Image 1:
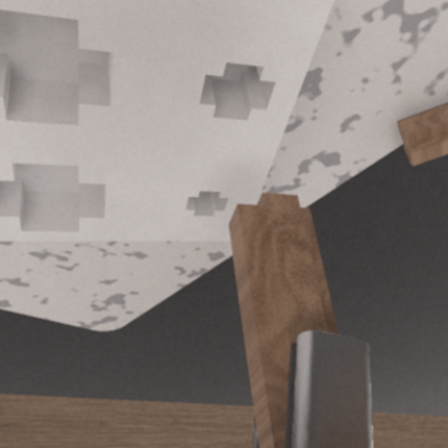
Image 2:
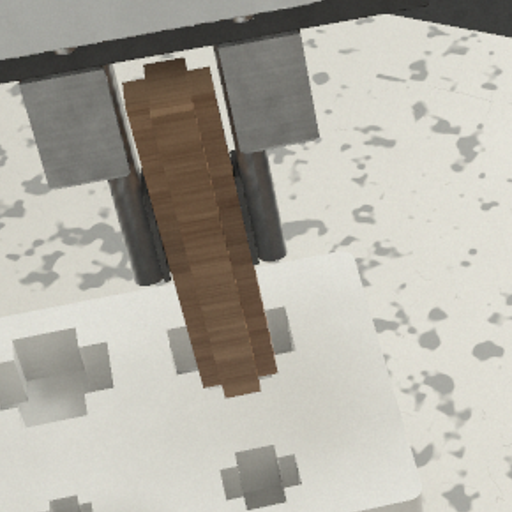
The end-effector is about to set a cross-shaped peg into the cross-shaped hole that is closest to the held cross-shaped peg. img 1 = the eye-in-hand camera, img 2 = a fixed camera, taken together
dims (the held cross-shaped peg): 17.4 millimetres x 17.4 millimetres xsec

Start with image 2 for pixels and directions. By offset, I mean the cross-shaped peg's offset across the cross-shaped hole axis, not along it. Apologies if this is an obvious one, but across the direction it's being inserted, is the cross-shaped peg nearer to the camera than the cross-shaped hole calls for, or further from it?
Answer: nearer
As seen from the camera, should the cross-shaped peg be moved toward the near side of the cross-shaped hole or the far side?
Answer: far
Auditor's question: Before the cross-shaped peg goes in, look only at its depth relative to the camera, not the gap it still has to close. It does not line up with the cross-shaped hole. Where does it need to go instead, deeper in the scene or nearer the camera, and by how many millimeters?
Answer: Deeper in the scene, 1.2 mm
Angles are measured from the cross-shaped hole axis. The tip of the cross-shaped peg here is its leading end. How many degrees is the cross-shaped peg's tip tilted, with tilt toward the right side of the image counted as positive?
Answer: 1.8°
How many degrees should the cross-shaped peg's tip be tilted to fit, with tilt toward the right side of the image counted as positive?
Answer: -1.8°
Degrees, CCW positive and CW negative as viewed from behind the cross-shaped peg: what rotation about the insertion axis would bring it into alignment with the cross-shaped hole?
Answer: 1.9°
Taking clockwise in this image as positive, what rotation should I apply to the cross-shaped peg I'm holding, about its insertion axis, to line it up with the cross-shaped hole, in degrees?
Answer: -1.9°
